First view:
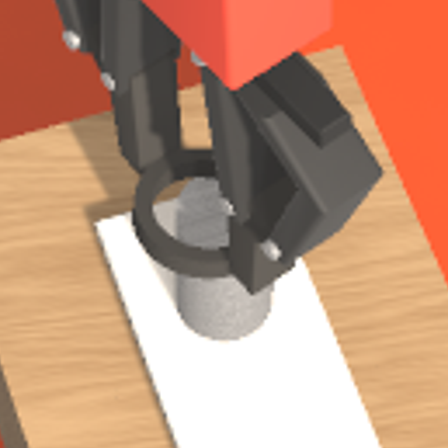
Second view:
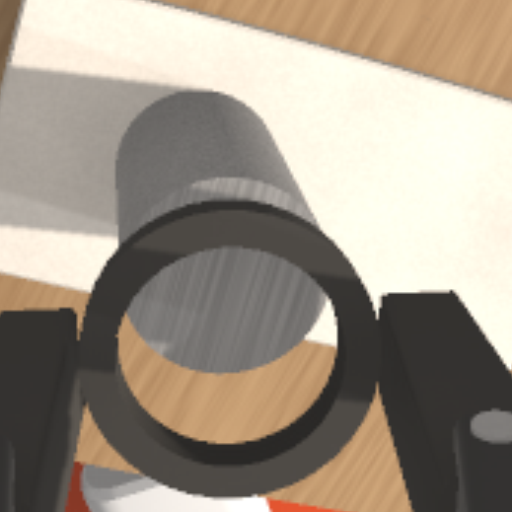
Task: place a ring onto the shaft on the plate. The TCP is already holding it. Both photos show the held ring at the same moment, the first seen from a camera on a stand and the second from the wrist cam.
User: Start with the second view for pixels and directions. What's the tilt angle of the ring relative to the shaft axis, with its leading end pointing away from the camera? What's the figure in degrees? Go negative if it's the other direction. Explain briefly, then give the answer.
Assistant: If it were straight, the ring would be seen about 27° from end-on
It's seen about 18° from end-on
Its back end leans 27 - 18 = 9° towards the camera, so its leading end points away from the camera
Answer: 9
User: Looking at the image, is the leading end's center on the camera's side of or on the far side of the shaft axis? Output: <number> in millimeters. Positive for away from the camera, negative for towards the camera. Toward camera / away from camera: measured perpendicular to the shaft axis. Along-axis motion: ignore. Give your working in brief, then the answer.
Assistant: The second view: leading end at (227, 341), shaft at (226, 279)
The first view: leading end at (203, 220), shaft at (227, 212)
Let g be the gap along the axis, d the offset away from the second view's camera, and s the offset to the right in the second view
s ≈ -1.7 mm
In the second view it looks 7.1 mm out along the axis: 0.4 g + 0.92 d + 0.01 s = 7.1
In the first view it looks -2.2 mm out along the axis: 0.5 g - 0.67 d - 0.55 s = -2.2
Solving: g = 2.6 mm, d = 6.6 mm
Answer: 6.6
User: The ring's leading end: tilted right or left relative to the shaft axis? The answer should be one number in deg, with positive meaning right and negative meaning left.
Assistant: 1
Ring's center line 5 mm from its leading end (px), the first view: (205, 208)
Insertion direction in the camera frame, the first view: [-0.07, 0.52, 0.85]
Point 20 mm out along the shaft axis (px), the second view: (247, 355)
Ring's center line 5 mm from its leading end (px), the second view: (230, 355)
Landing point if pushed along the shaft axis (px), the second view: (225, 332)
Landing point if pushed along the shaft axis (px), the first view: (203, 226)
